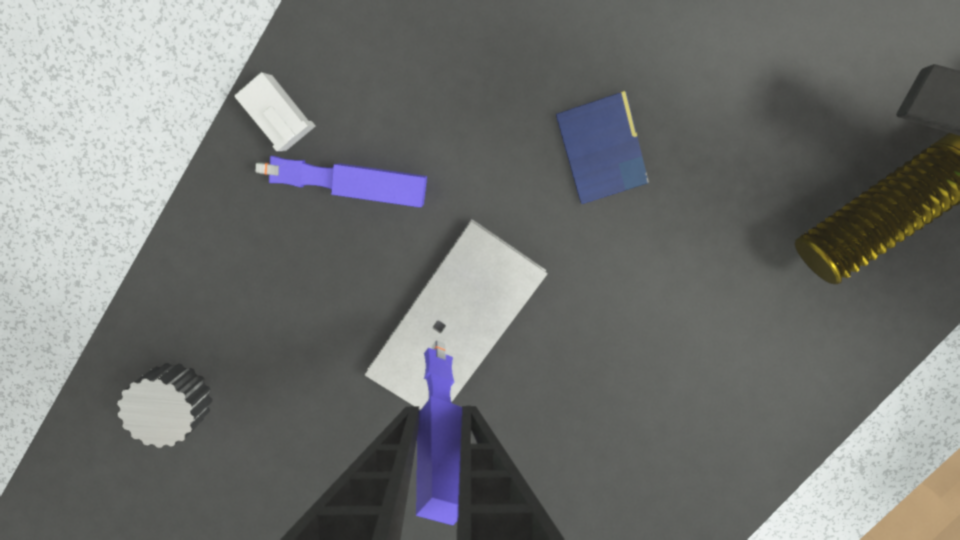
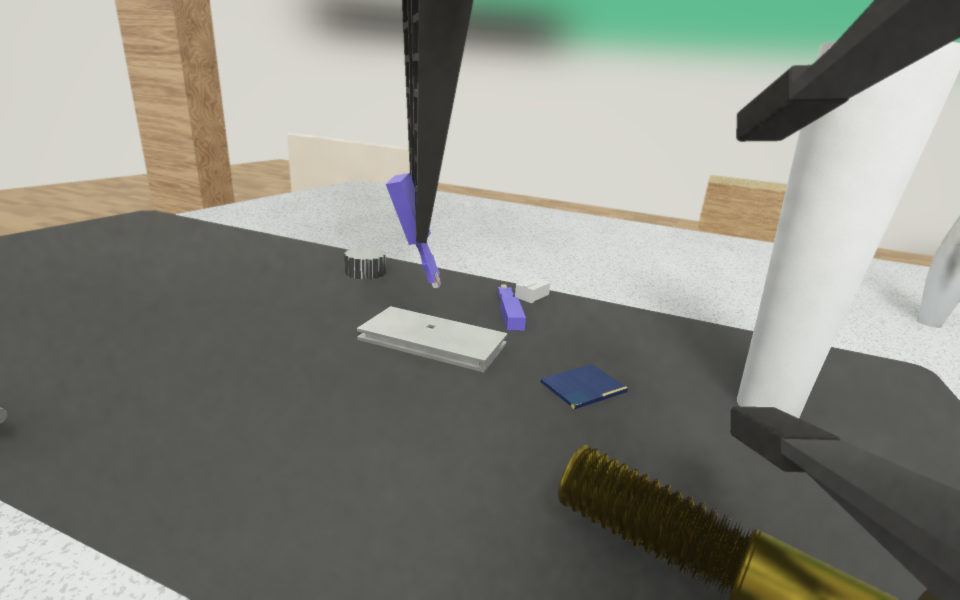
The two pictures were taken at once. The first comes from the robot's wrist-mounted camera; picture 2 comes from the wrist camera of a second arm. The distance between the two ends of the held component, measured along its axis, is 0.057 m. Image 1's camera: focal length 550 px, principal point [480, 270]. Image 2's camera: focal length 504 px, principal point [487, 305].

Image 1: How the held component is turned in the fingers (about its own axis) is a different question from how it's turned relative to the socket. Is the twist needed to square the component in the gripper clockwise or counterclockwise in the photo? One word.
counterclockwise
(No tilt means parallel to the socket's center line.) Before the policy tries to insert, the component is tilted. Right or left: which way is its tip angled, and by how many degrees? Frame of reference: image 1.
Left, 10 degrees
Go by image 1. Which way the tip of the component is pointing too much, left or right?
It points too much to the left.
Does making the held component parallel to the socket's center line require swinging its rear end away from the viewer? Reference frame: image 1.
No
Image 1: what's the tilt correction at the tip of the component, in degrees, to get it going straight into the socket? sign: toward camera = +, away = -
-19°
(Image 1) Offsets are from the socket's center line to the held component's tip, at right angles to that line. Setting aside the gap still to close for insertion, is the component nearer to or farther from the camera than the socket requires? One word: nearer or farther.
nearer
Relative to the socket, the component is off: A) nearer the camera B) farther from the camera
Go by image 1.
A
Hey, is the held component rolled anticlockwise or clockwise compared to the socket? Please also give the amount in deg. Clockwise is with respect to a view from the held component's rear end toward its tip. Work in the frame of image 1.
4 degrees anticlockwise
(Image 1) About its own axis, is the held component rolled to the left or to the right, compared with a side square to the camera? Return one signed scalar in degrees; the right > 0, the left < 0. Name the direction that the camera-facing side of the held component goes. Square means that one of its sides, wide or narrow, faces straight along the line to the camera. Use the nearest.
31
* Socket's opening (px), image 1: [439, 326]
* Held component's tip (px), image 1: [438, 344]
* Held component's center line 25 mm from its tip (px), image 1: [439, 405]
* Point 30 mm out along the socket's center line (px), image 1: [431, 360]
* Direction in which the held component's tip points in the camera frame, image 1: [-0.08, -0.57, 0.82]
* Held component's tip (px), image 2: [437, 286]
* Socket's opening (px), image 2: [430, 326]
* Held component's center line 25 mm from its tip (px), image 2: [421, 242]
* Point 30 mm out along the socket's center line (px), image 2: [432, 272]
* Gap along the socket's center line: 23 mm
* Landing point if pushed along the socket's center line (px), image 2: [435, 327]
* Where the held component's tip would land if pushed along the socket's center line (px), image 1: [443, 320]
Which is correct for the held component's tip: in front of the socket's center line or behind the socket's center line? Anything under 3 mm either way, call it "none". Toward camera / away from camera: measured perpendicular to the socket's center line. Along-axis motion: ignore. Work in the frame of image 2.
none
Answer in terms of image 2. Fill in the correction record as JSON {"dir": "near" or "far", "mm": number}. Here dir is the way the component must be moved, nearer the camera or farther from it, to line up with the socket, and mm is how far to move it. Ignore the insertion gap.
{"dir": "far", "mm": 1}
